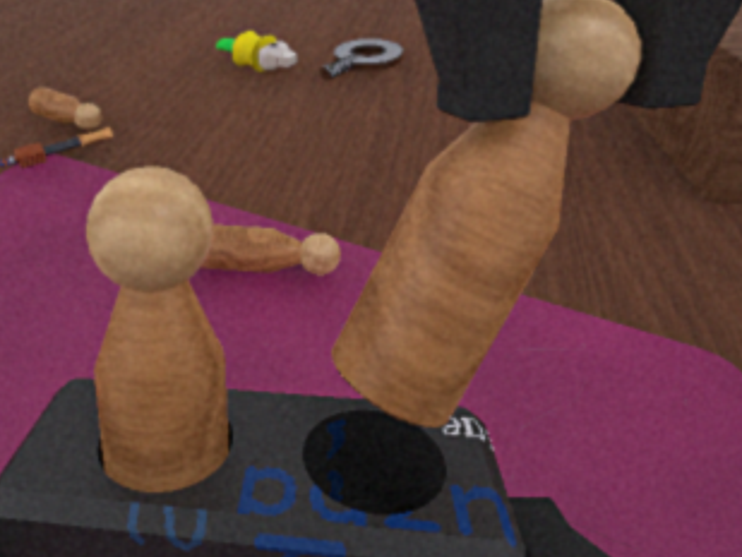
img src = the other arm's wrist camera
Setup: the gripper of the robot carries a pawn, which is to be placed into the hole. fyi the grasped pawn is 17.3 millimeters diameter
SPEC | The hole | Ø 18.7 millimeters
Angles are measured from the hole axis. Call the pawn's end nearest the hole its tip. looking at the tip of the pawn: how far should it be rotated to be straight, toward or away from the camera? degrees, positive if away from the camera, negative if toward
+12°
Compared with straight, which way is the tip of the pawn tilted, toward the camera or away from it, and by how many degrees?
Toward the camera, 12°
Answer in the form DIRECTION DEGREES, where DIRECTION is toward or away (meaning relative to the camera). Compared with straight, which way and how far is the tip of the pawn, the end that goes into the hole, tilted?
toward 12
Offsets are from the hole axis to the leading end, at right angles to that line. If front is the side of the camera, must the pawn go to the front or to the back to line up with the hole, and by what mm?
To the front, 5 mm.
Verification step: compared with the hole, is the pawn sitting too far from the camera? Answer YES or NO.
YES
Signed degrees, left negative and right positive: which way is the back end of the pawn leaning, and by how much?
+23°
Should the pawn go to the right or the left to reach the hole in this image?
The left
